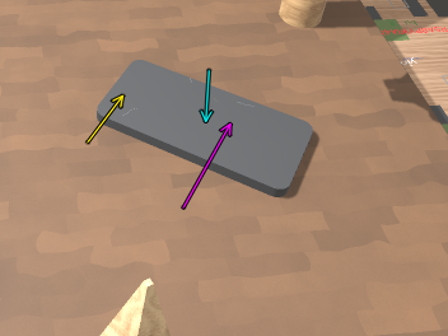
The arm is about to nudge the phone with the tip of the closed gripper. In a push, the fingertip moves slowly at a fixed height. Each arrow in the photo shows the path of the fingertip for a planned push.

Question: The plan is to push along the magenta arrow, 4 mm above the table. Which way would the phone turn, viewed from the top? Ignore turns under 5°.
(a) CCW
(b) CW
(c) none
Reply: a
